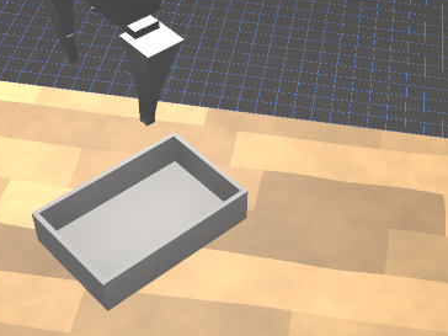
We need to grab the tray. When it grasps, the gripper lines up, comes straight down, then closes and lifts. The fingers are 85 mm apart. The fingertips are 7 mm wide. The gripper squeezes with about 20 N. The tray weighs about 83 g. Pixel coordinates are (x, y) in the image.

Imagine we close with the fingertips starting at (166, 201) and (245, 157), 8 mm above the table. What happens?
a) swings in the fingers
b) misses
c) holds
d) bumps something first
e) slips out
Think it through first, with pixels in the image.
Way in: clear.
The fingers overlap it by 25 mm from their tips.
Width at the pads: 3 mm
Once gripped, the pads press on it head-on.
Weight: about 83 g
Center of mass: (143, 220), 69 mm horizontally from the middle of where it's gripped
The pads can hold that.
Answer: c
